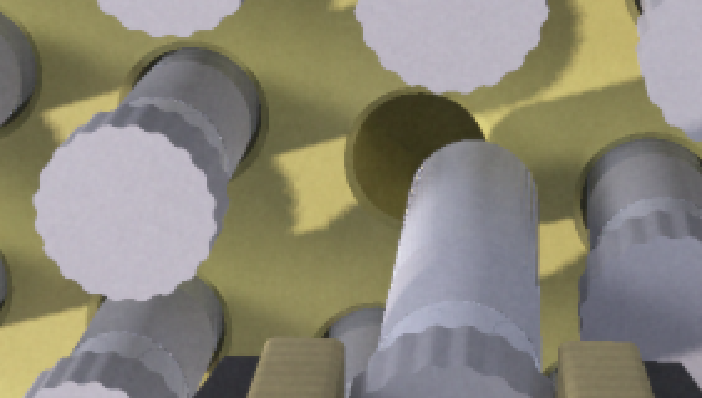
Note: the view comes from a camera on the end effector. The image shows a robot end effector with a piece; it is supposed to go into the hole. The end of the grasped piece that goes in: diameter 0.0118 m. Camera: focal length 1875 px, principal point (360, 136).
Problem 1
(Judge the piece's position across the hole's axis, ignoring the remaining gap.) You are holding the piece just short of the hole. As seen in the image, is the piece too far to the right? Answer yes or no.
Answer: Yes
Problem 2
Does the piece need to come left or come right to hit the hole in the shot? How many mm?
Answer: Left, 5 mm
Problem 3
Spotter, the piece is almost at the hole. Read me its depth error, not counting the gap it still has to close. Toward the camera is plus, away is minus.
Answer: -1 mm
